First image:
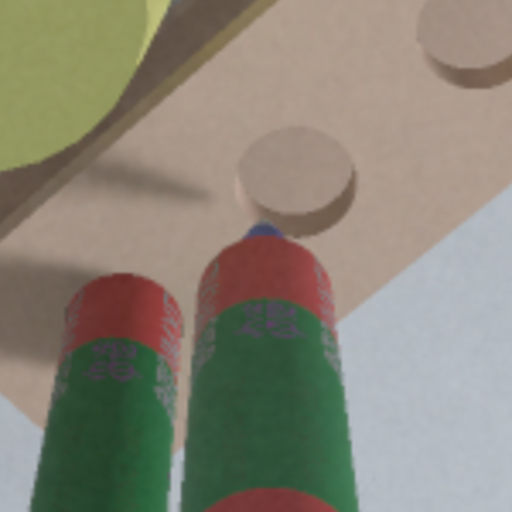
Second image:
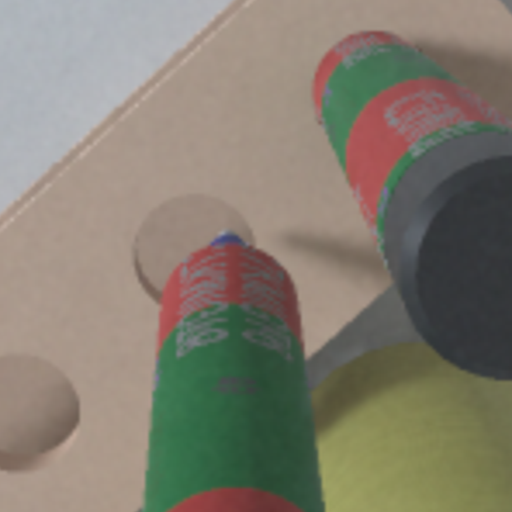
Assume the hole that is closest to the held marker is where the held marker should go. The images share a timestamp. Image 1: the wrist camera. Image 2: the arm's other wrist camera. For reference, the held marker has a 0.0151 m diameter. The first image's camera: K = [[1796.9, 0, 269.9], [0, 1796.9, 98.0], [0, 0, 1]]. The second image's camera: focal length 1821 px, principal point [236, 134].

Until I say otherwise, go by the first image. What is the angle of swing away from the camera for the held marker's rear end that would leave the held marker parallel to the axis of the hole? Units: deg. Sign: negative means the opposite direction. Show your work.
Leading end at [263, 223]
50 mm back along its center line: [266, 386]
If it were straight, that would be at [267, 442]
The difference has a component of 54.2 px toward the camera
At about 8.77 px/mm, that's 54.2 / 8.77 = 6.2 mm
Its rear end leans asin(6.2 / 50) = 7° that way, so its leading end points away from the camera
Answer: 7

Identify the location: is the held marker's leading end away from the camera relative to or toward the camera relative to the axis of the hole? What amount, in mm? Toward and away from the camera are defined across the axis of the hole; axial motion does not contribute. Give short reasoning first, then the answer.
Leading end at [263, 223], hole at [295, 183]
Gap along the axis ≈ 4.7 mm
Pushed straight in, it lands at [263, 207]
Its miss has a component of 23.5 px away from the camera
Scale that way ≈ 7.16 px/mm
Offset = 23.5 / 7.16 = 3.3 mm
Answer: away, 3.3 mm

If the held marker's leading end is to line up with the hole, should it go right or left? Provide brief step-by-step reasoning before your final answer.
Leading end at [263, 223], hole at [295, 183]
Gap along the axis ≈ 4.7 mm
Pushed straight in, it lands at [263, 207]
Its miss has a component of 33.9 px left
Scale that way ≈ 7.87 px/mm
Offset = 33.9 / 7.87 = 4.3 mm
Answer: right
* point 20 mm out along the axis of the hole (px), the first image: [300, 253]
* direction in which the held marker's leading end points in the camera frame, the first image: [-0.01, -0.25, 0.97]
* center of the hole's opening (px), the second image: [194, 254]
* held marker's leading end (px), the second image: [228, 234]
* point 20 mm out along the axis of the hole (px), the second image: [192, 289]
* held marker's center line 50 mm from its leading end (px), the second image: [231, 392]
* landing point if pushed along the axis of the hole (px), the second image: [228, 227]
